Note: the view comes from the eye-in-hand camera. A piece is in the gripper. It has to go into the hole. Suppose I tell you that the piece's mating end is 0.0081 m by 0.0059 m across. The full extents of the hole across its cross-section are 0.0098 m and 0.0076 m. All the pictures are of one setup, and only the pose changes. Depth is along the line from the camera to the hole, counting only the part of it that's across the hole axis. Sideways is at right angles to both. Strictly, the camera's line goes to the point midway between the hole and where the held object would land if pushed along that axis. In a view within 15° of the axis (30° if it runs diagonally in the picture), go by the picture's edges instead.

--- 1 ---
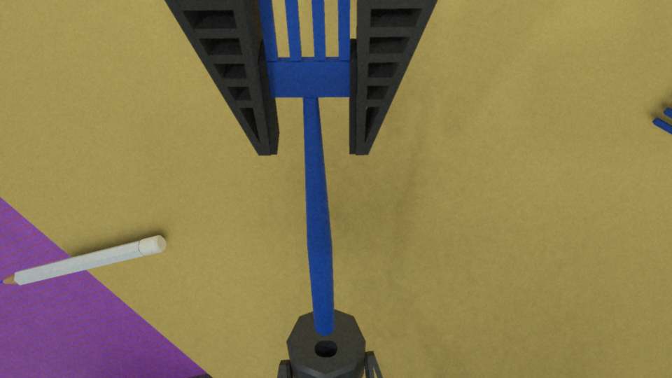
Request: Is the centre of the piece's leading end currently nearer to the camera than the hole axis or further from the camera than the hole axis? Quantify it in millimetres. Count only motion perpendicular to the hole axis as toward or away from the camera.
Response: 0.0 mm
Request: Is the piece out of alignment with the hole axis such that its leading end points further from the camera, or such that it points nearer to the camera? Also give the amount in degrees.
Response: 0°
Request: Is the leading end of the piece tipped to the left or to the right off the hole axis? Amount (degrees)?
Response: 0°
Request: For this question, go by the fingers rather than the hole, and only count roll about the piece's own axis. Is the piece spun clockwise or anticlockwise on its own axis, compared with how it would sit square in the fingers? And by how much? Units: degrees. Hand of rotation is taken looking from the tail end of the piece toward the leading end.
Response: 0°
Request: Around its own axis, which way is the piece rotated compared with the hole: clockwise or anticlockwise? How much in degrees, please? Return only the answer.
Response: 0°
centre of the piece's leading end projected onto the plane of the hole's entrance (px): [326, 348]

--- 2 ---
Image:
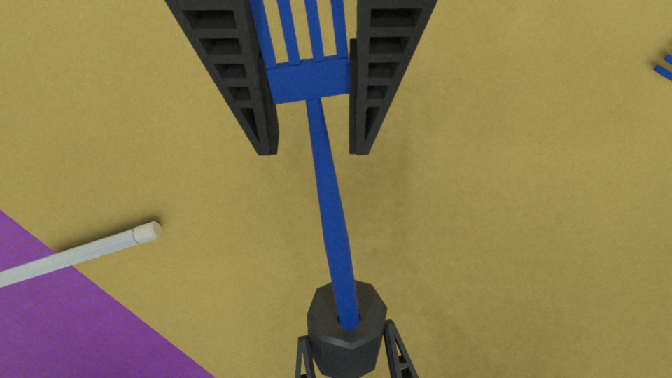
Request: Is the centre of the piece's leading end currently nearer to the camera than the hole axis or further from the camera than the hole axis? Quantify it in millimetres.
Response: nearer, 5.1 mm
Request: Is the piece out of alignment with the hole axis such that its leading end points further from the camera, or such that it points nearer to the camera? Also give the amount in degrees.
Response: further, 2°
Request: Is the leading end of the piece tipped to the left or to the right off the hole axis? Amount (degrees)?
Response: right, 6°
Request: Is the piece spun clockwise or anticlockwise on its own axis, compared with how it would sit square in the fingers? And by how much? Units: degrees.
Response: anticlockwise, 7°
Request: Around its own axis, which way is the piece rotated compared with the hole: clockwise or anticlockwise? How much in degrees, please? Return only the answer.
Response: 0°
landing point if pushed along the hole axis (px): [350, 329]

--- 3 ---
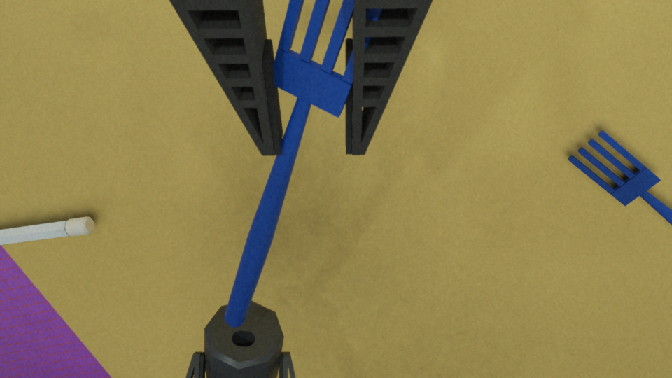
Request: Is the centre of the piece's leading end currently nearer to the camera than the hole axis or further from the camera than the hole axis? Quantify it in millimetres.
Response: nearer, 2.8 mm
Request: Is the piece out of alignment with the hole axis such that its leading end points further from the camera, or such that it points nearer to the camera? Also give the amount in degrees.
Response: further, 7°
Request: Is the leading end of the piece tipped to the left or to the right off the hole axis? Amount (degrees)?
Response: left, 7°
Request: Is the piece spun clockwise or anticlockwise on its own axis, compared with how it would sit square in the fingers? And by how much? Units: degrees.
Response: clockwise, 21°
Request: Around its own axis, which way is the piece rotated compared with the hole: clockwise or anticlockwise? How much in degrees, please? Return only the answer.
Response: clockwise, 19°
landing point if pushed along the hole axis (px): [231, 344]

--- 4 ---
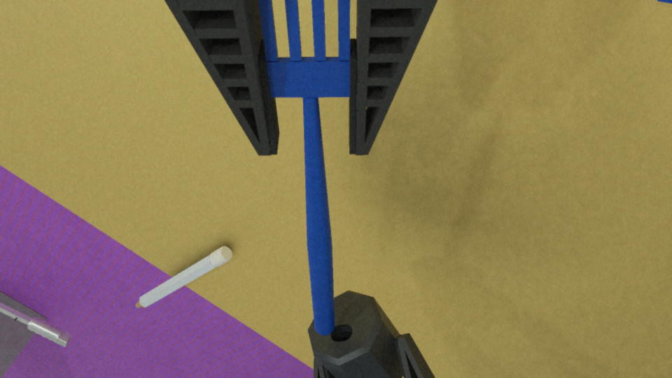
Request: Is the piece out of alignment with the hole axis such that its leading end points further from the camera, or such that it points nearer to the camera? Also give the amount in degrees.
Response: further, 17°
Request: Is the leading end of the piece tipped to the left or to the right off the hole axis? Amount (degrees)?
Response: left, 17°
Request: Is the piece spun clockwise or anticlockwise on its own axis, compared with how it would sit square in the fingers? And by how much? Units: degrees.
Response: 0°
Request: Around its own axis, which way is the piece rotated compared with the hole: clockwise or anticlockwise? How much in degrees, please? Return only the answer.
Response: anticlockwise, 7°
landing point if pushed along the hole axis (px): [330, 338]

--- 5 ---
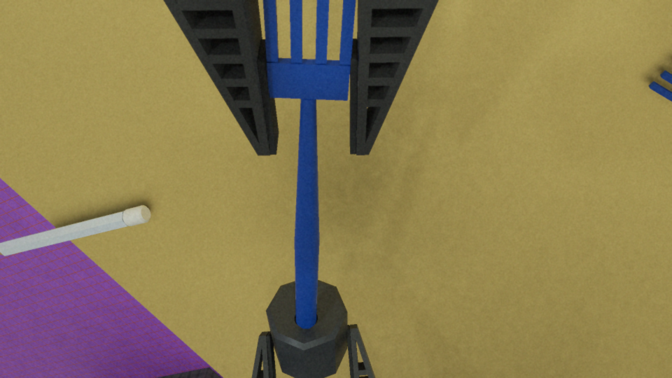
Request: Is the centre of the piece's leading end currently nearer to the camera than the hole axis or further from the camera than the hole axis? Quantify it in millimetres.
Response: nearer, 3.5 mm
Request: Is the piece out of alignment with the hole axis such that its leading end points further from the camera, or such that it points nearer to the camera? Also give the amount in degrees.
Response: further, 2°
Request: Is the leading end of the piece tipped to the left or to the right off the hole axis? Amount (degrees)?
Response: left, 3°
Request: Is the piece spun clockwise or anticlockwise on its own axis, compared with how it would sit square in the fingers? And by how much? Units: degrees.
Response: 0°
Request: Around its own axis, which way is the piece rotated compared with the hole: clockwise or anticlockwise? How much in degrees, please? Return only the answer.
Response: anticlockwise, 1°
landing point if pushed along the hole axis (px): [306, 325]

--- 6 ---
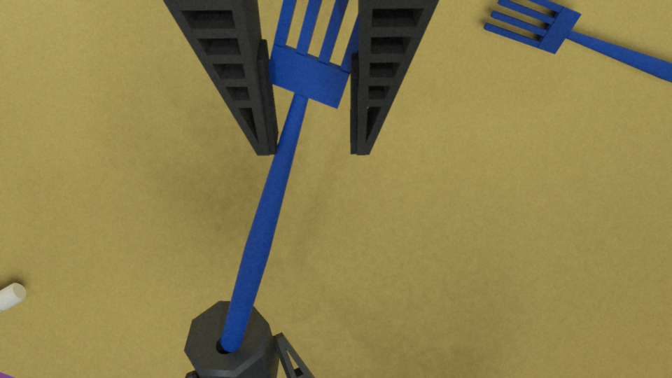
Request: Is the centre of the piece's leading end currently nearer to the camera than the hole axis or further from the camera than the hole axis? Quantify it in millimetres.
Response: nearer, 2.1 mm
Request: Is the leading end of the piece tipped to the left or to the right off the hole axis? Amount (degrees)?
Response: left, 19°
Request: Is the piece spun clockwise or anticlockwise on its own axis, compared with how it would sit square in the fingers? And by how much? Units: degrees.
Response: clockwise, 14°
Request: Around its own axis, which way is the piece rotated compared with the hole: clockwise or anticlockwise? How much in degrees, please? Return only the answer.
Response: clockwise, 33°
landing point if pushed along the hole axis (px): [229, 348]

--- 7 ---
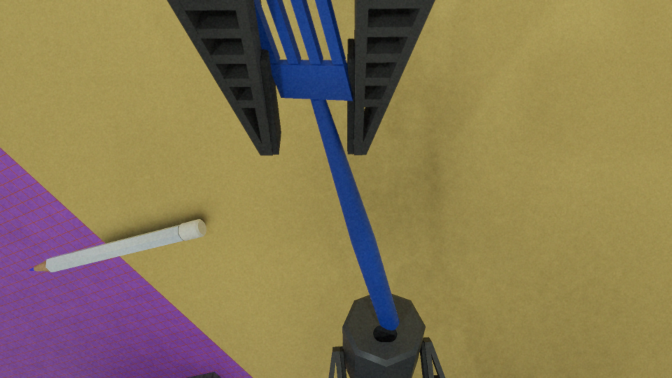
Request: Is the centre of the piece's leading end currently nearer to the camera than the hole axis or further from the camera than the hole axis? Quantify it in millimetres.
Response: further, 1.3 mm
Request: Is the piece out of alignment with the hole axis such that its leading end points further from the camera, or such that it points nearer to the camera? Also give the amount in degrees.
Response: further, 3°
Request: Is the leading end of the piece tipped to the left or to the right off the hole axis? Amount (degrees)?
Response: right, 12°
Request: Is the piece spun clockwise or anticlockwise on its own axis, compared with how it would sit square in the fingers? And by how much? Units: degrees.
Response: clockwise, 18°
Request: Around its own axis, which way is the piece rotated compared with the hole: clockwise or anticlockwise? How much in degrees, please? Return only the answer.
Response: clockwise, 18°
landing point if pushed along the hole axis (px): [389, 331]

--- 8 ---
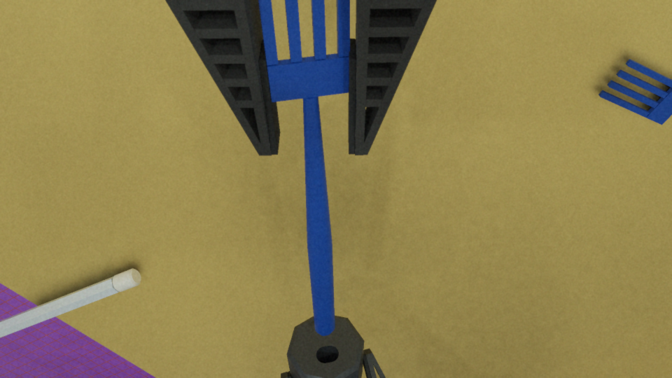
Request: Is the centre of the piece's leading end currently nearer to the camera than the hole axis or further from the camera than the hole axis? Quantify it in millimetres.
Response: further, 0.5 mm
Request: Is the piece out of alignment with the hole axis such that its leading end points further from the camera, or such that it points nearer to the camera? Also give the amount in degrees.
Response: 0°
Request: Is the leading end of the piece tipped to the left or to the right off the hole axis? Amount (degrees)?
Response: 0°
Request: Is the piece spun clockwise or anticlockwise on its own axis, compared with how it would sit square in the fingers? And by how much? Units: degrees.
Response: anticlockwise, 10°
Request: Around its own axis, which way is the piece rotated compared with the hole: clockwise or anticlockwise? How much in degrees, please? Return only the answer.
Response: 0°
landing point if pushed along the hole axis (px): [326, 353]
